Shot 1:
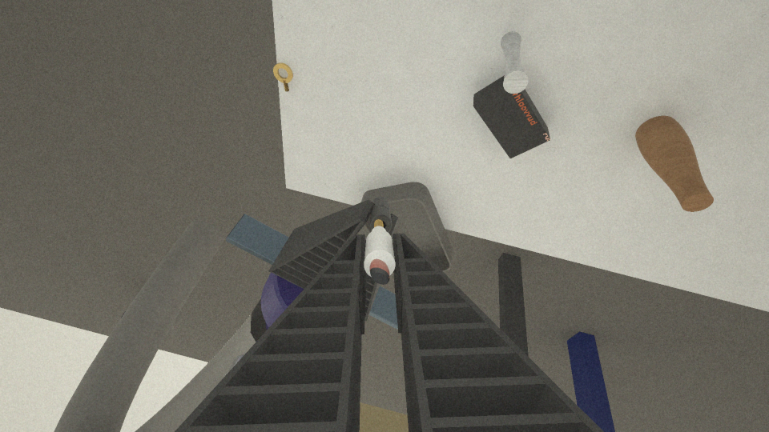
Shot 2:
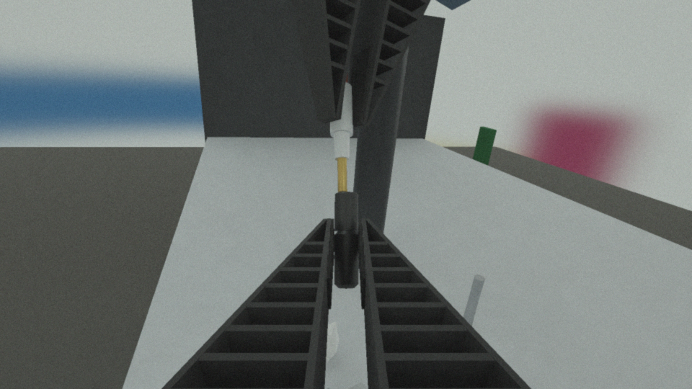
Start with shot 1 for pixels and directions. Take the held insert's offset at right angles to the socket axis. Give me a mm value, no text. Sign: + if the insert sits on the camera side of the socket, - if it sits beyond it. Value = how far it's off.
1.1
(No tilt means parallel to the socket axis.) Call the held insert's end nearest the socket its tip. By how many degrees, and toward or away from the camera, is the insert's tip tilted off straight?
2 degrees, away from the camera.
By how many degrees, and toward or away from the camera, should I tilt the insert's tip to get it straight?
2 degrees, toward the camera.
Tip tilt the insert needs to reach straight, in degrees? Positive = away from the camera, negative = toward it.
-2°
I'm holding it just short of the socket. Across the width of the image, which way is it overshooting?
To the left.
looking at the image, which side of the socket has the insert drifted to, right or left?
left
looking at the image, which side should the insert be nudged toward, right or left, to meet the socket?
right
